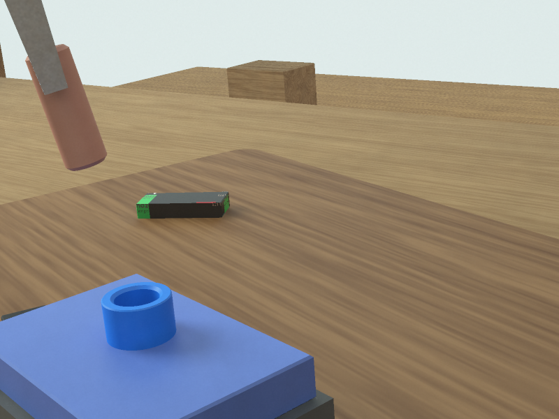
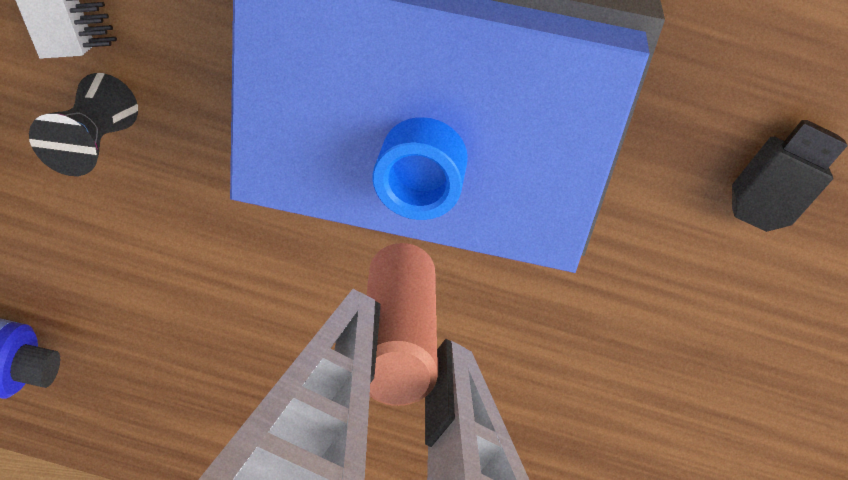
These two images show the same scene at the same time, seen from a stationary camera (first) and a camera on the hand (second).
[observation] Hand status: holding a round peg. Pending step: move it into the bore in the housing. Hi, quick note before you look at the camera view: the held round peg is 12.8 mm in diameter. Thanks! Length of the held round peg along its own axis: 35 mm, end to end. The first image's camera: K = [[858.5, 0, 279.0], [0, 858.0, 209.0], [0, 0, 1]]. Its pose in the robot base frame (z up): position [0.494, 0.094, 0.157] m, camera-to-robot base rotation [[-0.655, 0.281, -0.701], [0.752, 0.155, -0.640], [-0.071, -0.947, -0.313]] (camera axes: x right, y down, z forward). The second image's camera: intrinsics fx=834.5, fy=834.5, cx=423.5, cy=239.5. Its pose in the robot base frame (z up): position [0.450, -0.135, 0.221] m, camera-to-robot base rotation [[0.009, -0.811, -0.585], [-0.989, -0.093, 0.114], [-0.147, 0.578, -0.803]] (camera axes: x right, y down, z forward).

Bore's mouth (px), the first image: (136, 295)
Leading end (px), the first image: (87, 164)
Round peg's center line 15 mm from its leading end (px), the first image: (70, 116)
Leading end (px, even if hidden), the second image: (402, 269)
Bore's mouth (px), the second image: (416, 183)
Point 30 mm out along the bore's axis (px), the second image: (395, 256)
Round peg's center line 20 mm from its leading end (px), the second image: (399, 326)
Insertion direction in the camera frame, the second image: [0.15, -0.58, 0.80]
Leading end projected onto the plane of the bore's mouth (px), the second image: (433, 156)
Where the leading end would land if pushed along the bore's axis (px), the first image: (107, 301)
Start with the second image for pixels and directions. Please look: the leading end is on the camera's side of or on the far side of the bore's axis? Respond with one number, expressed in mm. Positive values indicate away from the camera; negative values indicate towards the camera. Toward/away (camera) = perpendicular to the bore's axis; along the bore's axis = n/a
-9
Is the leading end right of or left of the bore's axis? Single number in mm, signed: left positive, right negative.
-2
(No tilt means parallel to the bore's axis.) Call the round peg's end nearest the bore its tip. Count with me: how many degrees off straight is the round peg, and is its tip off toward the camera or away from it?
10 degrees, away from the camera.
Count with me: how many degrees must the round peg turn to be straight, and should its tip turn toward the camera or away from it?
10 degrees, toward the camera.
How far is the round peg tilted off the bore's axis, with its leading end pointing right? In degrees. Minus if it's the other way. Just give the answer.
-6
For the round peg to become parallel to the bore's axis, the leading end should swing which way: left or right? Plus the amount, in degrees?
6° right
